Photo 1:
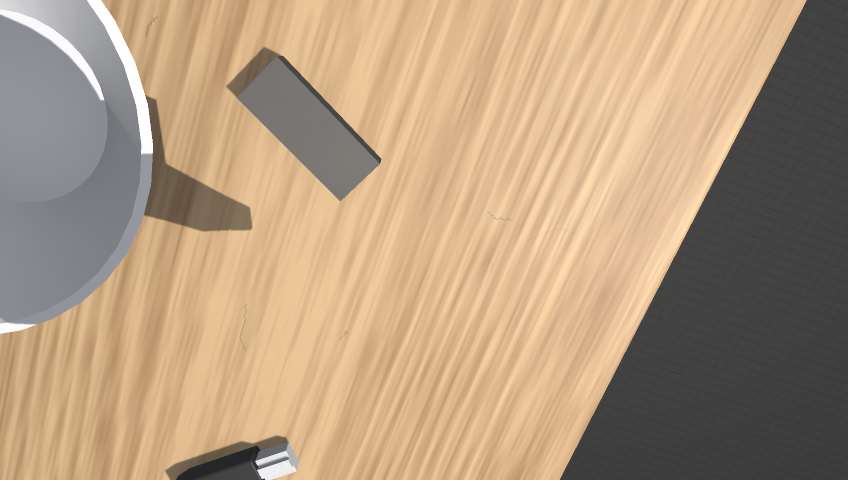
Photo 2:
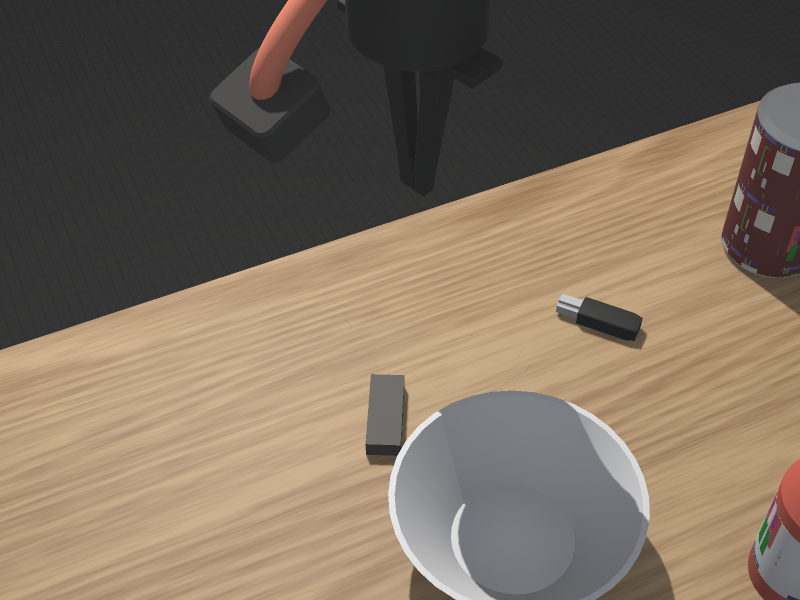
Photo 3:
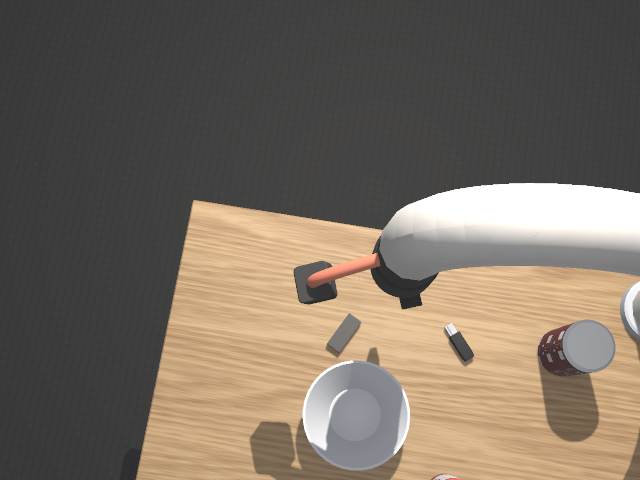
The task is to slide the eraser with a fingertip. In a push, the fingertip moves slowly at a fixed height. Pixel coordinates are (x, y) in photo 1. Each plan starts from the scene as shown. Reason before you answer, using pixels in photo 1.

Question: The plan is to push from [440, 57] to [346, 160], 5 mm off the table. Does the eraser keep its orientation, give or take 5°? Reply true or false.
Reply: Center of mass: [312, 129]
Looking along the push, its line passes 17 mm left of the center of mass.
Pushing on the left turns it clockwise.
Answer: false

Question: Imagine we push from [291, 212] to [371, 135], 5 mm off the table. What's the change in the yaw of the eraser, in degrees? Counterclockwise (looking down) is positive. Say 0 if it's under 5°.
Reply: Center of mass: [312, 129]
Looking along the push, its line passes 17 mm right of the center of mass.
Pushing on the right turns it counterclockwise.
Answer: 51
